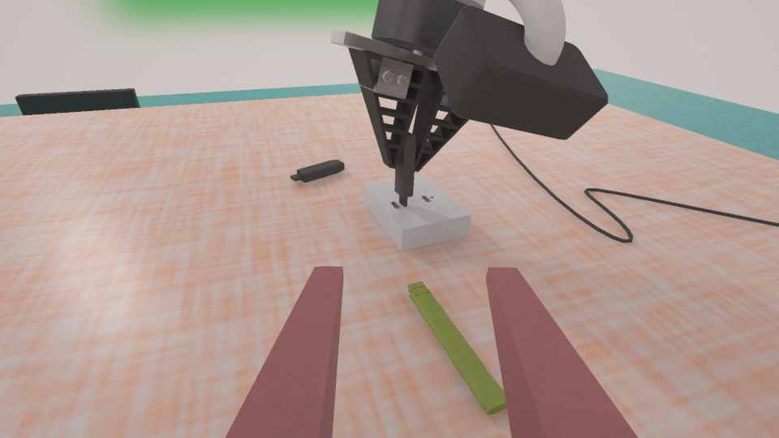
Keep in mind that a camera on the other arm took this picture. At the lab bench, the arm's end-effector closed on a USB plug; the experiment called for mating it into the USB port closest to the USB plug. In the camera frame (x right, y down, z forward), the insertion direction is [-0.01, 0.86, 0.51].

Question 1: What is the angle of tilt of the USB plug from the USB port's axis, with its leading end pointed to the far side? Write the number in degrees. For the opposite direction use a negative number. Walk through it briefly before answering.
Leading end at (403, 204)
30 mm back along its center line: (405, 156)
If it were straight, that would be at (404, 158)
The difference has a component of 2.0 px to the far side
At about 0.65 px/mm, that's 2.0 / 0.65 = 3.1 mm
Its back end leans asin(3.1 / 30) = 6° that way, so its leading end points to the near side
So: -6

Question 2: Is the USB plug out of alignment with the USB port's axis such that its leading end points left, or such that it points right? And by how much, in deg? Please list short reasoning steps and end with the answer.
Leading end at (403, 204)
30 mm back along its center line: (405, 156)
If it were straight, that would be at (404, 158)
The difference has a component of 1.0 px right
At about 1.74 px/mm, that's 1.0 / 1.74 = 0.6 mm
Its back end leans asin(0.6 / 30) = 1° that way, so its leading end points left
So: Left, 1 deg

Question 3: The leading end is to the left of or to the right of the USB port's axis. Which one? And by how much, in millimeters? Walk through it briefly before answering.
Leading end at (403, 204), USB port at (395, 205)
Gap along the axis ≈ 0.8 mm
Pushed straight in, it lands at (403, 205)
Its miss has a component of 7.9 px right
Scale that way ≈ 1.64 px/mm
Offset = 7.9 / 1.64 = 4.8 mm
So: Right, 4.8 mm

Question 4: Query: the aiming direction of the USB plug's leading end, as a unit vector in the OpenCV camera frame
[-0.03, 0.91, 0.42]

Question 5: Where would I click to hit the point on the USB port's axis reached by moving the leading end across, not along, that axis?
(395, 203)
